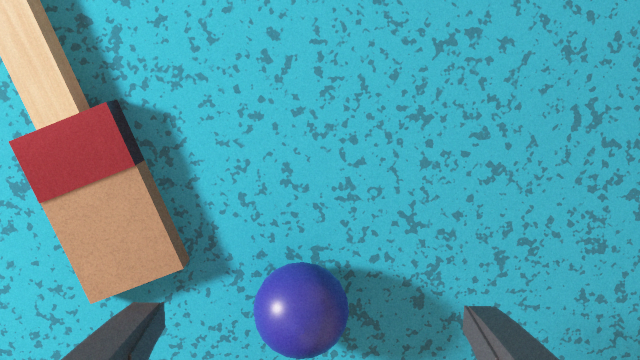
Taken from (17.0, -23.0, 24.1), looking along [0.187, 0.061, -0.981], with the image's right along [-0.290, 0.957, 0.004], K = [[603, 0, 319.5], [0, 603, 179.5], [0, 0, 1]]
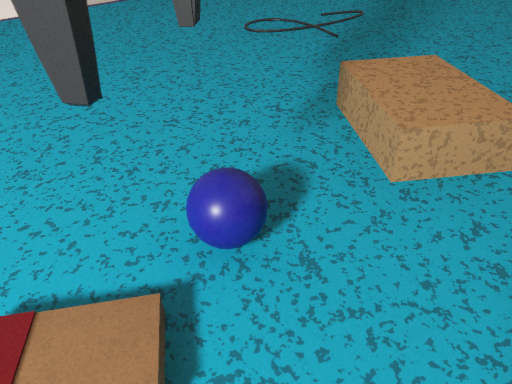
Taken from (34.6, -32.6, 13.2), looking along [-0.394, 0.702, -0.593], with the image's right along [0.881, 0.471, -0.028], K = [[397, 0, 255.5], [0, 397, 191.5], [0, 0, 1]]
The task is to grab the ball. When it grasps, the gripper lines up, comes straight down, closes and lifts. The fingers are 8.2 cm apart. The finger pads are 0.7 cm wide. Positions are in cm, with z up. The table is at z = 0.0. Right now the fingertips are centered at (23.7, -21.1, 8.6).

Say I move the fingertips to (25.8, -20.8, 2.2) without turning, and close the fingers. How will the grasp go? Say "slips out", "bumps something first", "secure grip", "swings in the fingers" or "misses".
secure grip

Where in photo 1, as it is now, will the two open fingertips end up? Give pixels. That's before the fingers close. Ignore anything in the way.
(201, 296) and (413, 298)

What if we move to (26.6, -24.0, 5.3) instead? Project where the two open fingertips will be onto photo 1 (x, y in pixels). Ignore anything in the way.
(81, 329) and (328, 331)

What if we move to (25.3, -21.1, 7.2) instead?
(162, 344) and (435, 347)

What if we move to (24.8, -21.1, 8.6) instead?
(154, 351) and (448, 354)

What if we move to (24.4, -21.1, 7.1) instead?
(171, 314) and (444, 317)

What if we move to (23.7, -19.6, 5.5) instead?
(233, 287) and (484, 290)

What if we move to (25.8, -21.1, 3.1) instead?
(188, 303) and (409, 305)

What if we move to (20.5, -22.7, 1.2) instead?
(191, 148) and (405, 151)
